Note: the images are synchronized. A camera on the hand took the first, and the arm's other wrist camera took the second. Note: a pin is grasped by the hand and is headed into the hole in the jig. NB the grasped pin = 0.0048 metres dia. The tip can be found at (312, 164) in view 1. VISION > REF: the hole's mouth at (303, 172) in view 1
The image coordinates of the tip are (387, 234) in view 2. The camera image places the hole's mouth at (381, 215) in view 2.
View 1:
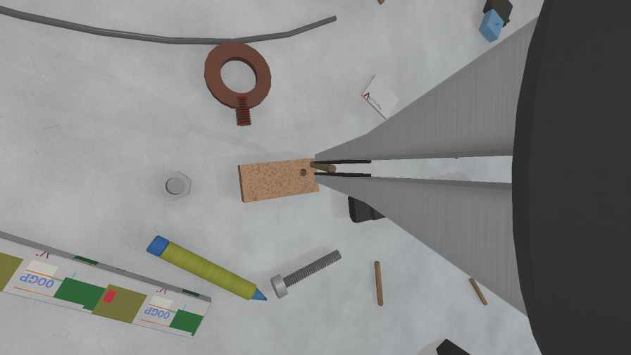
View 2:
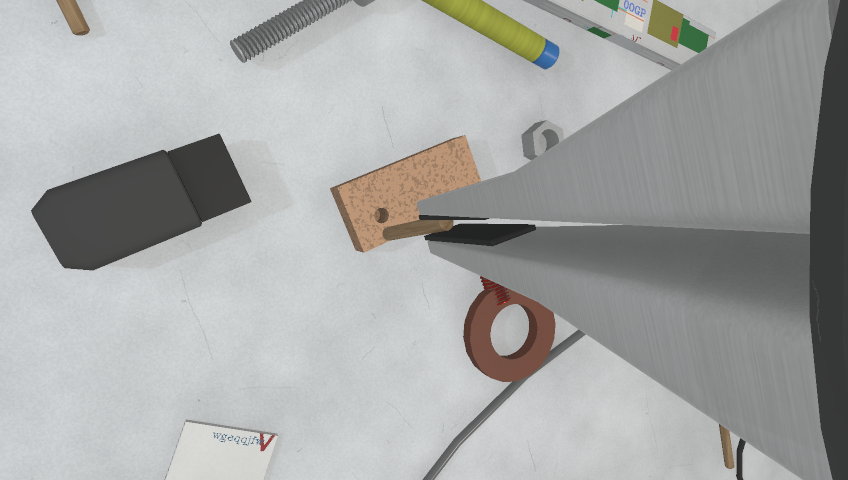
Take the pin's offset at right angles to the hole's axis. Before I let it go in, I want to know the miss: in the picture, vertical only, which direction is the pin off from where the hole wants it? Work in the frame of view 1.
Up
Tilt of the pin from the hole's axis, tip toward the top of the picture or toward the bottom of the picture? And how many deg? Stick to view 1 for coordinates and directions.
up, 5°
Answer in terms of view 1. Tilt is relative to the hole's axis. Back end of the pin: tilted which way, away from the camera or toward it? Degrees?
Toward the camera, 7°
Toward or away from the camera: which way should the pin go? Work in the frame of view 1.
Toward the camera
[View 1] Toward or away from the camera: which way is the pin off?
Away from the camera
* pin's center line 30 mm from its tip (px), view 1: (326, 167)
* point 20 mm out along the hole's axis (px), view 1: (314, 172)
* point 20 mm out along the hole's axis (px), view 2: (402, 216)
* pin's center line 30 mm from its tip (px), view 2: (430, 225)
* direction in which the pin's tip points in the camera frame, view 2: [-0.49, 0.08, 0.87]
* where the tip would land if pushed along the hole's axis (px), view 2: (378, 232)
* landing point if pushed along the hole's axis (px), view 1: (307, 164)
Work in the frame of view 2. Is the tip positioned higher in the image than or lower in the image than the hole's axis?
lower
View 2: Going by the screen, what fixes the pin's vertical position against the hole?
Bring it higher
